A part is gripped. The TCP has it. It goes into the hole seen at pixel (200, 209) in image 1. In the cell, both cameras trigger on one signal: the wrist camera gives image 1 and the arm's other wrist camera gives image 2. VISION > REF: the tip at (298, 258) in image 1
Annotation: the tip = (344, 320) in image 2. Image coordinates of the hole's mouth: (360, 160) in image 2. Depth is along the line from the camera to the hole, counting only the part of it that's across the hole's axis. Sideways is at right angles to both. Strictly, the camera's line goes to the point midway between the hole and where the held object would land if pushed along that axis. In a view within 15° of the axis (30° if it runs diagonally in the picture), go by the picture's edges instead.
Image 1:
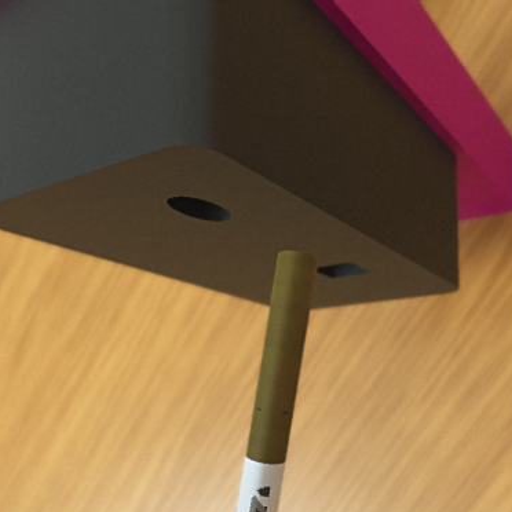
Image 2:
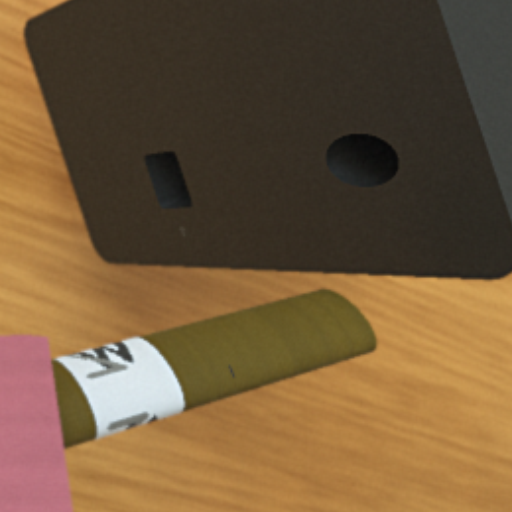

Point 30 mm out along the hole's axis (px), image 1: (195, 482)
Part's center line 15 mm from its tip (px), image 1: (274, 405)
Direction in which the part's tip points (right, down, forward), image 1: [0.16, -0.99, -0.02]
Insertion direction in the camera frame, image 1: [0.00, -1.00, 0.09]
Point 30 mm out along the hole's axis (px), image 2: (96, 284)
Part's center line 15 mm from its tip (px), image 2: (210, 358)
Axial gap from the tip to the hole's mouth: 7 mm
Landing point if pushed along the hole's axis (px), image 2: (397, 289)
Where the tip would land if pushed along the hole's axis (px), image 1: (298, 188)
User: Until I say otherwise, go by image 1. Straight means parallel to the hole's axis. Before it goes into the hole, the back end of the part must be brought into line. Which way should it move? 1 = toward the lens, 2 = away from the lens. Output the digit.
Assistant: 1
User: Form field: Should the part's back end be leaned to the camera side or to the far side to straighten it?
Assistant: The back end should be leaned 7.0° to the camera side.
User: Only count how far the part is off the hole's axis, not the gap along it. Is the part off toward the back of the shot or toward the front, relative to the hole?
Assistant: Toward the front
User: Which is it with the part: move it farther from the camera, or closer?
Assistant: Move it farther from the camera, 7 mm.
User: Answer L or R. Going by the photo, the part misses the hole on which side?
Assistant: R
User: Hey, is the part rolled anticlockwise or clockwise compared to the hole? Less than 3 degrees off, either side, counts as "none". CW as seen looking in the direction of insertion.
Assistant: Clockwise
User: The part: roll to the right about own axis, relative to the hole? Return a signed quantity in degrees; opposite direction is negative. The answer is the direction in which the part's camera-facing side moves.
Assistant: 32.6
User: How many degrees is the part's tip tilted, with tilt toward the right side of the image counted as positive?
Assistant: 8.6°
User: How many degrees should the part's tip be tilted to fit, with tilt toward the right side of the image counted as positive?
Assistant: -8.6°
